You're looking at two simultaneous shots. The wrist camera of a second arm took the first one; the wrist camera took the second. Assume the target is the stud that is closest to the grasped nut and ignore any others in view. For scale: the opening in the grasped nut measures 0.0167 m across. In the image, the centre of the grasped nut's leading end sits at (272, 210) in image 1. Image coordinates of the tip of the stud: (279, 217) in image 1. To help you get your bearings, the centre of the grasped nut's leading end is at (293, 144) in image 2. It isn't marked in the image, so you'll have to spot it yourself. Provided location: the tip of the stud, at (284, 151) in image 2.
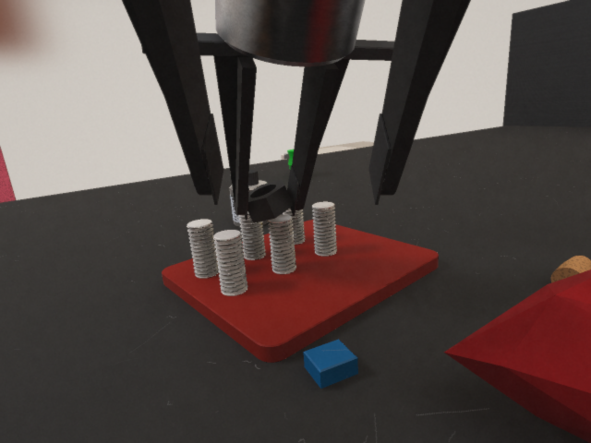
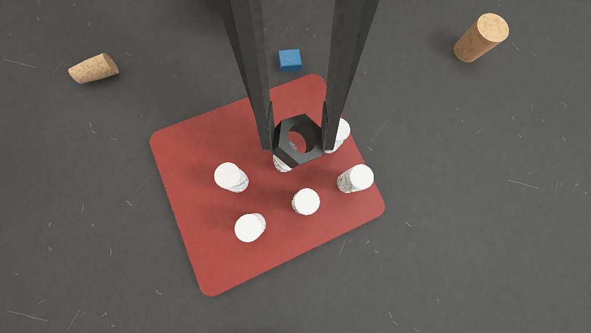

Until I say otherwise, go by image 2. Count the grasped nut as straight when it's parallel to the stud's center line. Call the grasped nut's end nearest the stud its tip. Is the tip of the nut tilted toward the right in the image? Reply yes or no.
no

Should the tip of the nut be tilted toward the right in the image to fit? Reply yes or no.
yes
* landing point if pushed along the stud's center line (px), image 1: (272, 220)
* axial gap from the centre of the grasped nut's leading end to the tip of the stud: 6 mm
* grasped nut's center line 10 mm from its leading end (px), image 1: (265, 196)
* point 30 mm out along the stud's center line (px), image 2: (285, 136)
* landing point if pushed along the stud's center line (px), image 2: (293, 147)

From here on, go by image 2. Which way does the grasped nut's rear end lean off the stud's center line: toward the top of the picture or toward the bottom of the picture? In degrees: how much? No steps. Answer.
1° up
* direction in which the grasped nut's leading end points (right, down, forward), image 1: [0.37, 0.86, 0.37]
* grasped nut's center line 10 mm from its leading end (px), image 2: (299, 140)
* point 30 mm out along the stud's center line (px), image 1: (275, 169)

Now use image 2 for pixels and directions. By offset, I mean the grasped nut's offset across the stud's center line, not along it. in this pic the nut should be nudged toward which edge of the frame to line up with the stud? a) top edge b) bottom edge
b

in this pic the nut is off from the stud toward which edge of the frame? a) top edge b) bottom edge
a
